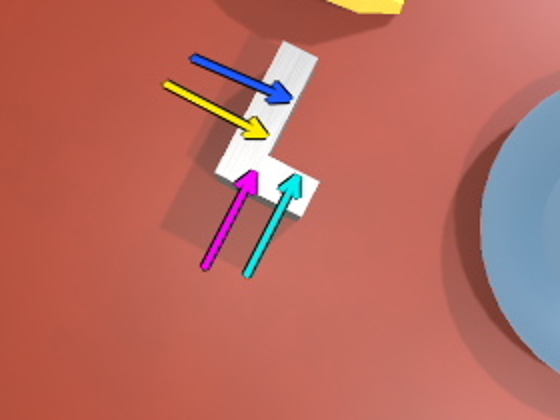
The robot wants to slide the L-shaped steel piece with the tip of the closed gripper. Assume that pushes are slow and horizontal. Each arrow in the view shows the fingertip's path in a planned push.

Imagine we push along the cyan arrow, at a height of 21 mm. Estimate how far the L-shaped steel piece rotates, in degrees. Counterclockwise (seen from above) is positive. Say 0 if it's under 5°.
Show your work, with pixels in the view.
The push goes from (246, 274) to (296, 178).
In the view, it goes mostly up.
The center of mass is at (270, 140).
The push's line passes right of the center of mass.
Pushing up, right of the center of mass, turns it counterclockwise.
Answer: 21
